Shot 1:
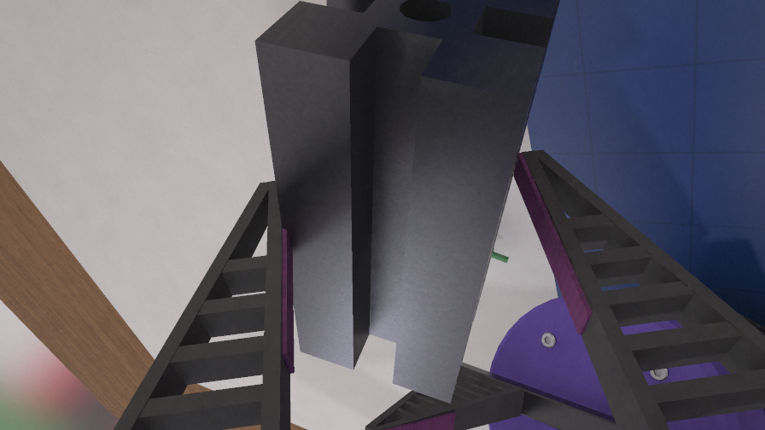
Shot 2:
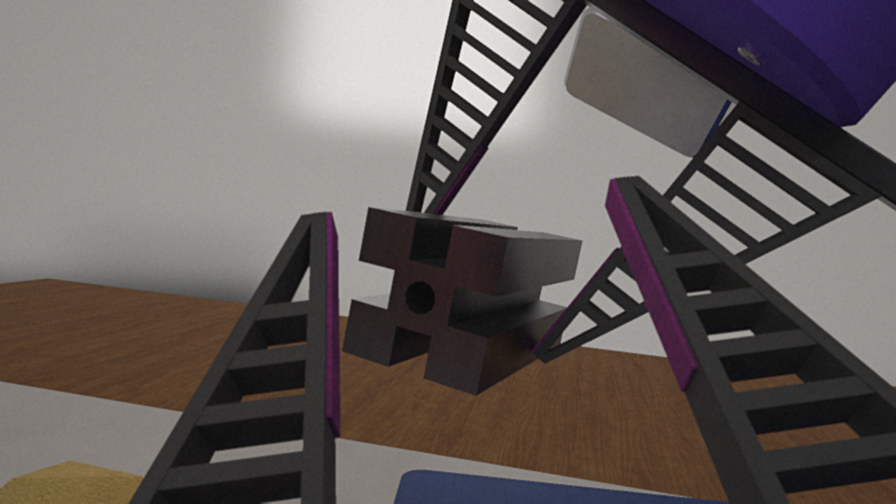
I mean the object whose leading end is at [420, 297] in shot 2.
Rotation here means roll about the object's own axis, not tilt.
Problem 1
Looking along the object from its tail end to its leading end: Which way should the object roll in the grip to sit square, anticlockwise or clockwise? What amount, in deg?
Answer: 26.6° anticlockwise
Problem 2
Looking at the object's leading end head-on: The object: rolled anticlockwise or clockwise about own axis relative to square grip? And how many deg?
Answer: 26.6° anticlockwise
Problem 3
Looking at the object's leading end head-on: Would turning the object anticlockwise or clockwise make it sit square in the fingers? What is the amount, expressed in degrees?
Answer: 26.6° clockwise
